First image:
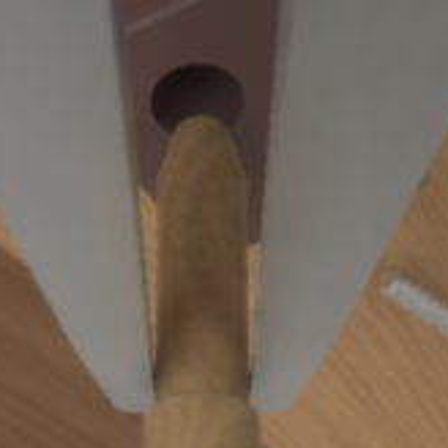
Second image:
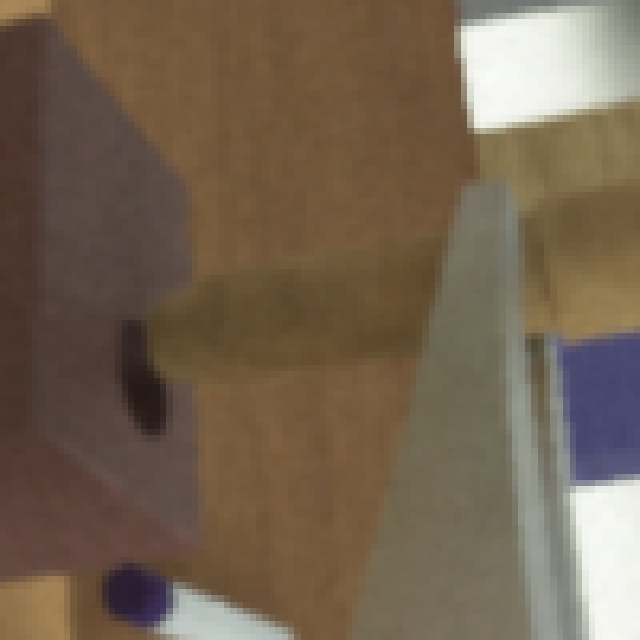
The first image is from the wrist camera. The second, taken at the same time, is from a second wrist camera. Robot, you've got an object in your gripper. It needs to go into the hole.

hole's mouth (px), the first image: (197, 103)
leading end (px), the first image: (202, 138)
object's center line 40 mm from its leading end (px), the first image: (202, 398)
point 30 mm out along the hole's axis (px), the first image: (205, 300)
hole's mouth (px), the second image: (143, 379)
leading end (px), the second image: (160, 343)
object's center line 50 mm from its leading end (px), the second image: (621, 257)
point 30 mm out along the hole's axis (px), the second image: (415, 321)
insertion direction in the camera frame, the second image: [-0.96, 0.22, 0.15]
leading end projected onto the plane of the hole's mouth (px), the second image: (149, 345)
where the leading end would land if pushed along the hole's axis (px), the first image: (201, 130)

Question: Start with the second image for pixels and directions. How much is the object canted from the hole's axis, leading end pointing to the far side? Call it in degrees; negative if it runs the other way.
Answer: -1

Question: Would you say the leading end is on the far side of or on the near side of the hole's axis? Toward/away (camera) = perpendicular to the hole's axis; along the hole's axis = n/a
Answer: far side

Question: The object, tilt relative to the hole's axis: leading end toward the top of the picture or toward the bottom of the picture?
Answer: up

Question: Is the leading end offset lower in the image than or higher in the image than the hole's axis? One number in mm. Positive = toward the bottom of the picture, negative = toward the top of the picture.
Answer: -3.3

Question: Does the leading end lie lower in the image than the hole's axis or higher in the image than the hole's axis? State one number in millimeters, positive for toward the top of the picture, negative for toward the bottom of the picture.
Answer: 3.3
